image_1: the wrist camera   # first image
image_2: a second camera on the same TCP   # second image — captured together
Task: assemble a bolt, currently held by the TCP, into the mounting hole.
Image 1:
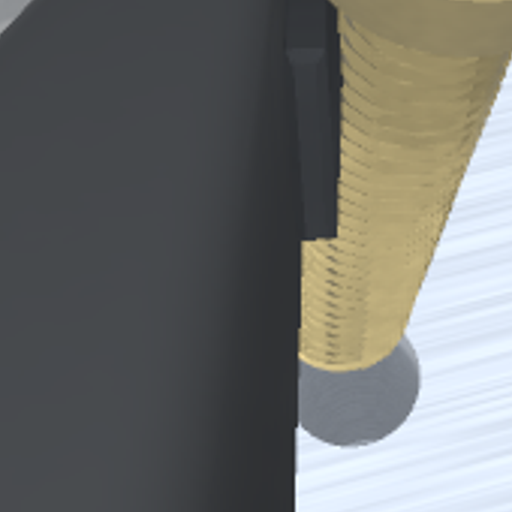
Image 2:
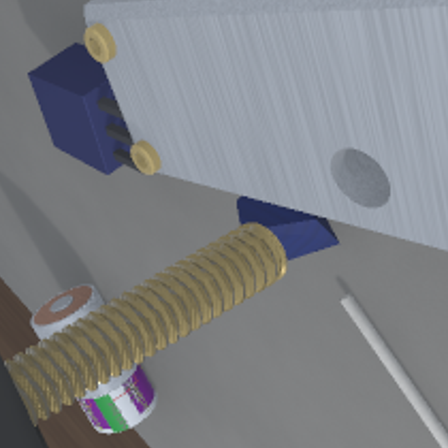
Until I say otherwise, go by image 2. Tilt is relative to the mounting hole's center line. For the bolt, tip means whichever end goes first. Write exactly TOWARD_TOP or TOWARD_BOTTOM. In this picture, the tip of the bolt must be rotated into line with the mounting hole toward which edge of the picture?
TOWARD_TOP
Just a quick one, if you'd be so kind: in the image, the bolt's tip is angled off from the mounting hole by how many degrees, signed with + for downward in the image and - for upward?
+5°
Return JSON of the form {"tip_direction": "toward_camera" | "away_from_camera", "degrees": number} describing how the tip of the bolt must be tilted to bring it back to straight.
{"tip_direction": "toward_camera", "degrees": 6}
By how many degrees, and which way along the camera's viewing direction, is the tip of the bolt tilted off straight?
6° away from the camera
